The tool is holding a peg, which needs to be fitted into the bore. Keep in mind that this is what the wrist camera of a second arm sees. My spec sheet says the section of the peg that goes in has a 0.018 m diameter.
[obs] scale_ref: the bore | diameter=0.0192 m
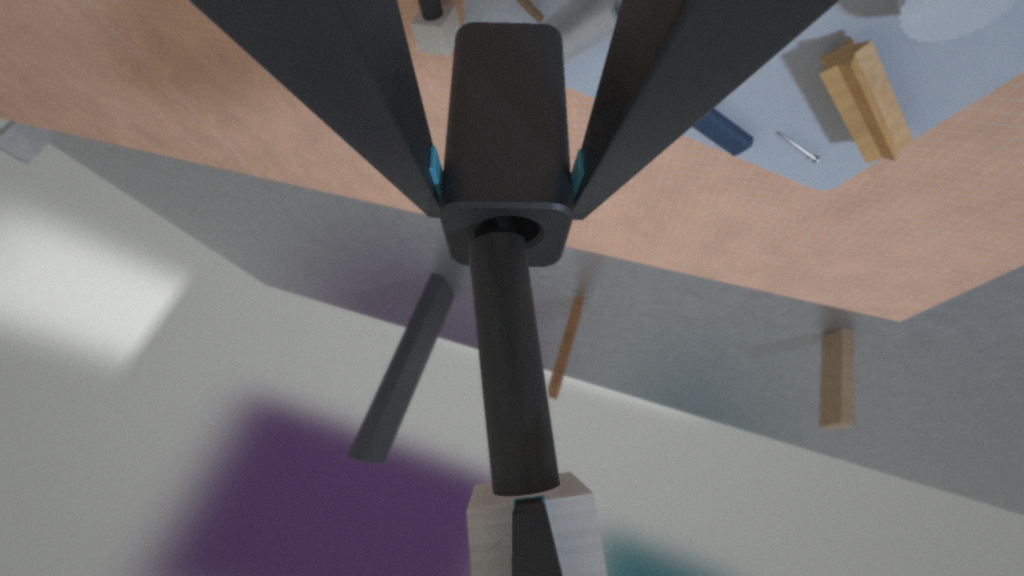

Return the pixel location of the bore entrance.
(509, 234)
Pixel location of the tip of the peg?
(495, 238)
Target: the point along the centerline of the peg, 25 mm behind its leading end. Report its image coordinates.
(505, 315)
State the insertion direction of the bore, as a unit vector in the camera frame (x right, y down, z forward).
[0.01, -0.92, 0.38]
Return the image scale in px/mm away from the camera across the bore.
1.6
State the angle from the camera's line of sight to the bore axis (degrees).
59.9
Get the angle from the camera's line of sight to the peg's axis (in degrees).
66.4
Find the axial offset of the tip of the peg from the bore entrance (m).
0.0013
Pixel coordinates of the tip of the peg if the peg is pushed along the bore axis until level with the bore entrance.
(495, 234)
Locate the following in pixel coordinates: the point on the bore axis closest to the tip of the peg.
(509, 238)
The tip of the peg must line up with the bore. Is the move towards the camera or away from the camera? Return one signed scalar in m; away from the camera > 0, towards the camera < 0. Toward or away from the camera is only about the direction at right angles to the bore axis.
-0.0002
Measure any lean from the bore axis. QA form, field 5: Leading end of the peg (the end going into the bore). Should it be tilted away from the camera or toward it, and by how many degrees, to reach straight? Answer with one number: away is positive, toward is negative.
5.8°
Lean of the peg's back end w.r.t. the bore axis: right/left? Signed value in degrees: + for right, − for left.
+7.7
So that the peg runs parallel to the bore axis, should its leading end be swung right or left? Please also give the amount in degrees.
7.7° right
